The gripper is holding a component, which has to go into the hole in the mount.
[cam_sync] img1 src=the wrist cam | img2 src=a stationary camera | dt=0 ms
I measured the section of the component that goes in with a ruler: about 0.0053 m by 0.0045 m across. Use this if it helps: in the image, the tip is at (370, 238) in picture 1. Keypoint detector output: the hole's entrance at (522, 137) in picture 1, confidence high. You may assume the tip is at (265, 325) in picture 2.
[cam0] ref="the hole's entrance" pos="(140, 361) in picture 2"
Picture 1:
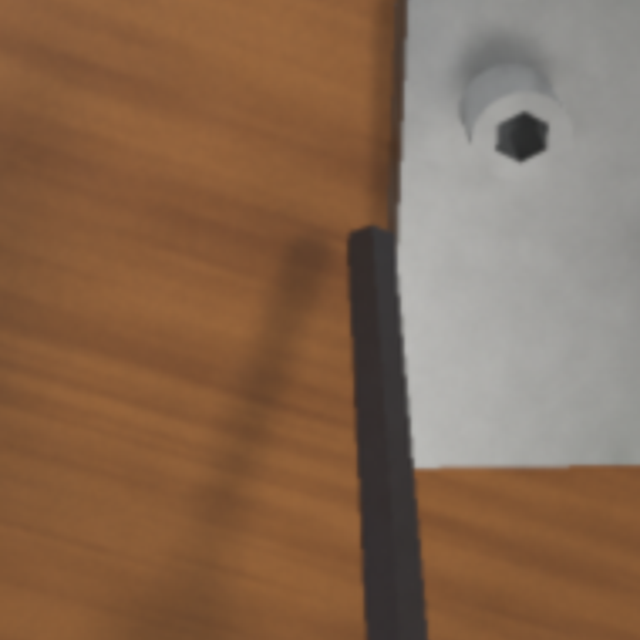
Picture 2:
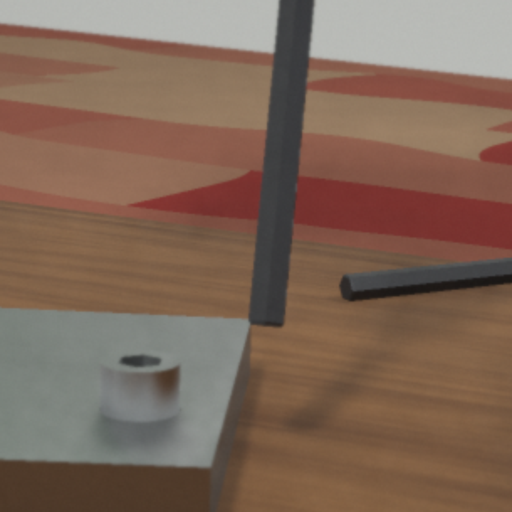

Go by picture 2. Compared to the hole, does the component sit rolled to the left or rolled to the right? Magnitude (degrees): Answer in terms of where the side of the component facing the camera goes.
0°
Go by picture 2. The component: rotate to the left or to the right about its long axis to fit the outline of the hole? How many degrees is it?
0°
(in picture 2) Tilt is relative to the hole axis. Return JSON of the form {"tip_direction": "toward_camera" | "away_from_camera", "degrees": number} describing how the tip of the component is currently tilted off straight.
{"tip_direction": "toward_camera", "degrees": 20}
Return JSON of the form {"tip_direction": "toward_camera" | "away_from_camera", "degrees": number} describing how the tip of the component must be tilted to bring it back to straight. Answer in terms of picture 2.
{"tip_direction": "away_from_camera", "degrees": 20}
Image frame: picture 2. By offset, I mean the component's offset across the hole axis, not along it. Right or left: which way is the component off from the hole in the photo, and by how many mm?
Right, 15.7 mm
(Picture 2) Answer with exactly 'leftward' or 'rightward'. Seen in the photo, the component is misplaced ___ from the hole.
rightward
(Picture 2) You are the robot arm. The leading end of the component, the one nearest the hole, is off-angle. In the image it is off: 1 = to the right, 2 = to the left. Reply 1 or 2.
2
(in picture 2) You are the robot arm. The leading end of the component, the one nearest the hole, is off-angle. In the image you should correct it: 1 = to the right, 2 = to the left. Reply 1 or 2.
1
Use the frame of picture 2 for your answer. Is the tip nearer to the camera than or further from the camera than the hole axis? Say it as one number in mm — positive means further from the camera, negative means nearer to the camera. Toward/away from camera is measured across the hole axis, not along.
8.2
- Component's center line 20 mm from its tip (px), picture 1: (382, 425)
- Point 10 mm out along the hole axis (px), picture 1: (547, 190)
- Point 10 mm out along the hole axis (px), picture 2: (140, 282)
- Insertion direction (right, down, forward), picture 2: [-0.06, 0.96, 0.28]
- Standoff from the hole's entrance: 2.7 mm
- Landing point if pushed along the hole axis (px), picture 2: (265, 345)
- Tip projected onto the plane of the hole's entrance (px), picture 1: (367, 223)
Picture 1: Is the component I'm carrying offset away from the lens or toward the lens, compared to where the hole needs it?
It's offset away from the lens.
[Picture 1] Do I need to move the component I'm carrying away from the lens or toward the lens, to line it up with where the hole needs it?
I need to move it toward the lens.
